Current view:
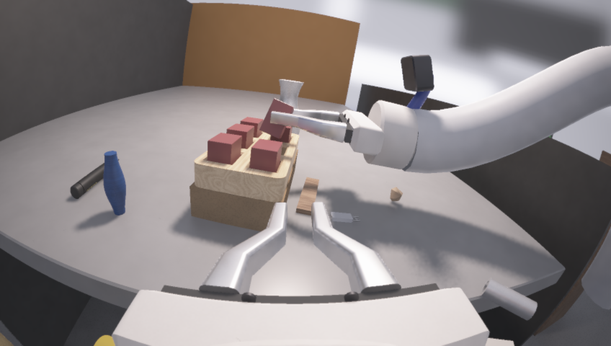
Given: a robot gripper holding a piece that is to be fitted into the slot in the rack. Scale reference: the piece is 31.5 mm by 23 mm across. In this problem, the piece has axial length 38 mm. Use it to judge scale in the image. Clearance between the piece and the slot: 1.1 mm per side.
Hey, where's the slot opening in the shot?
(274, 148)

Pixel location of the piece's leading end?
(270, 134)

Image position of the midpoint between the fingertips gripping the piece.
(274, 114)

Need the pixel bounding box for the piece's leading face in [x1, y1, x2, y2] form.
[259, 129, 280, 138]

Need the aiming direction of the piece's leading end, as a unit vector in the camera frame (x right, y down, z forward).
[-0.43, 0.90, 0.12]

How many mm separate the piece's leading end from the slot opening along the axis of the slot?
12.8 mm

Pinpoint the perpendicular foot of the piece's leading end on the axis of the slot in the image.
(276, 137)

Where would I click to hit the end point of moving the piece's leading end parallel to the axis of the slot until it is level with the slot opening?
(269, 145)

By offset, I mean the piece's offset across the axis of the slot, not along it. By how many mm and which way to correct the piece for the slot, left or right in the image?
6.6 mm right

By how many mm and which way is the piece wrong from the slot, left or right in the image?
6.6 mm left

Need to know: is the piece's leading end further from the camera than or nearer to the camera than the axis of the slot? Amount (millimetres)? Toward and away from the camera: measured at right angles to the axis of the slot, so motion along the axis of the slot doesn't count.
Can't tell exactly from this view: probably between 5.0 mm nearer and 11.0 mm further. I'd look again from closer, or from another side.

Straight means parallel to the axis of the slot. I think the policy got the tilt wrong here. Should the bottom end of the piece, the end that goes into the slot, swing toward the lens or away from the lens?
away

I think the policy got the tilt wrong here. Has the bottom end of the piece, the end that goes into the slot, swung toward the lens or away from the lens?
toward

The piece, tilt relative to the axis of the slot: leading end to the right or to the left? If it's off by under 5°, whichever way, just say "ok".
left

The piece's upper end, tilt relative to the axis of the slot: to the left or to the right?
right
